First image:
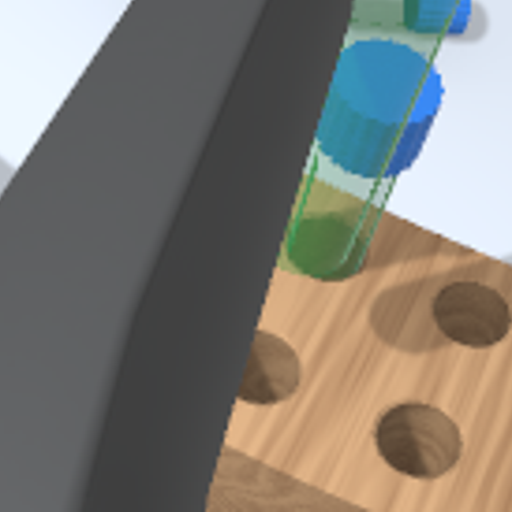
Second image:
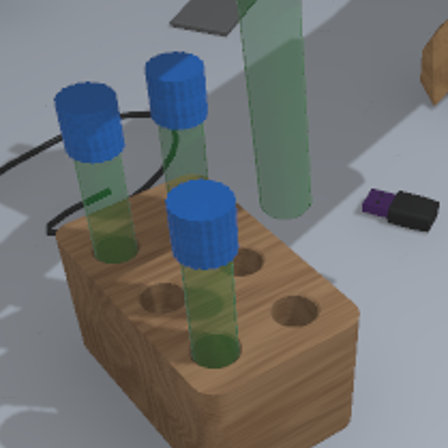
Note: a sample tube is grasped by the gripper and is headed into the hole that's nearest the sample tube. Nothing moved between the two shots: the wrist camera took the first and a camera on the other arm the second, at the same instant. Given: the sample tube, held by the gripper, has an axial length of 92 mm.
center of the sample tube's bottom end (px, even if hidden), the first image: (300, 240)
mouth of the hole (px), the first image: (258, 364)
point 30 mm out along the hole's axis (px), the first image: (284, 285)
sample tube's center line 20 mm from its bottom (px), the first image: (332, 159)
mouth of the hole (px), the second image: (294, 309)
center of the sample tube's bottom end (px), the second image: (286, 204)
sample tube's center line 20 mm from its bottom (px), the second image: (280, 137)
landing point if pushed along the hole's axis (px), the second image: (286, 314)
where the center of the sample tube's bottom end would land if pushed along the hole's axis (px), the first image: (264, 349)
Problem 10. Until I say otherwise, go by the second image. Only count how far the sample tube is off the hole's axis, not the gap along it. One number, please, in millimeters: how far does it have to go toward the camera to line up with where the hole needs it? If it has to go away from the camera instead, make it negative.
-2.3 mm
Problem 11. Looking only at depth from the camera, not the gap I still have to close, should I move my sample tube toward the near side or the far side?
Toward the far side.
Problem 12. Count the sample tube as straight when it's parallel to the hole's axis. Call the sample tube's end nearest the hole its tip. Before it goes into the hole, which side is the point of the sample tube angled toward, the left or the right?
It's angled toward the right.
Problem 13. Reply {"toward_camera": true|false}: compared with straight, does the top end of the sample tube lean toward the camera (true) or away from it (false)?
{"toward_camera": true}
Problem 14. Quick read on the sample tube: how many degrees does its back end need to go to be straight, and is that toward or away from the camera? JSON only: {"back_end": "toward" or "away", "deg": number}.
{"back_end": "away", "deg": 2}
